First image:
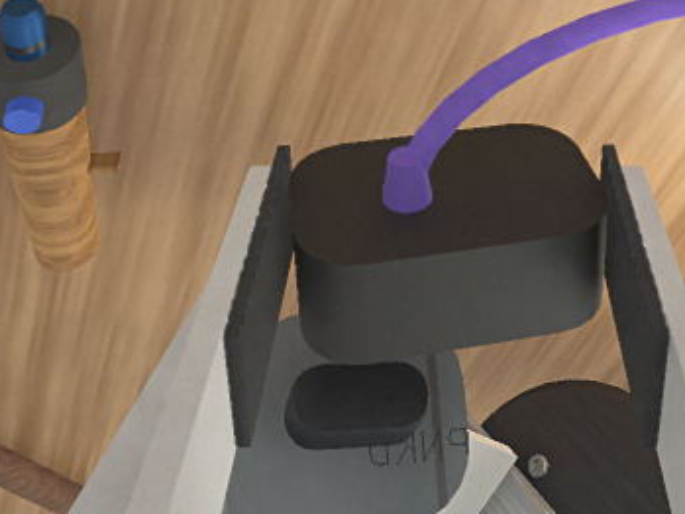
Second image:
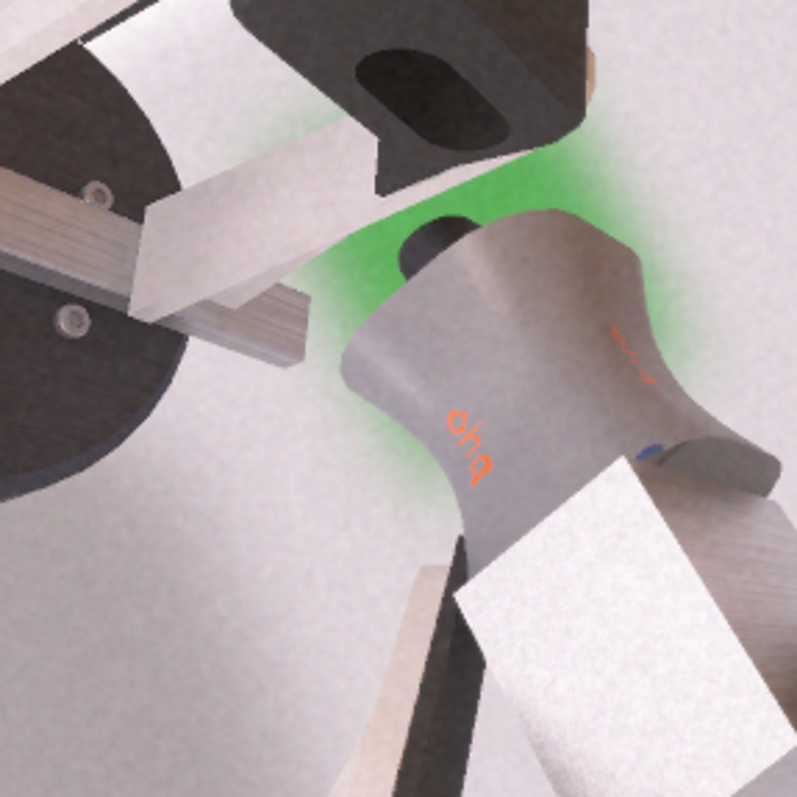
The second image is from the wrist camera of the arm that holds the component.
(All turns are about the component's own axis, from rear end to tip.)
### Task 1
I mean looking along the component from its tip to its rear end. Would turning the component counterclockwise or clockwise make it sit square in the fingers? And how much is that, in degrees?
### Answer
Counterclockwise, 28°
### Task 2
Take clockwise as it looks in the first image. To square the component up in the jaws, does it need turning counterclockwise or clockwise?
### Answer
Counterclockwise
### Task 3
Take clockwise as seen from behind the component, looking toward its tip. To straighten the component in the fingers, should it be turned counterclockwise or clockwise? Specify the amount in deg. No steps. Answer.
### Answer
Clockwise, 28°
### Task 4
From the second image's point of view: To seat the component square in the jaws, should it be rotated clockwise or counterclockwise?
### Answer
Clockwise
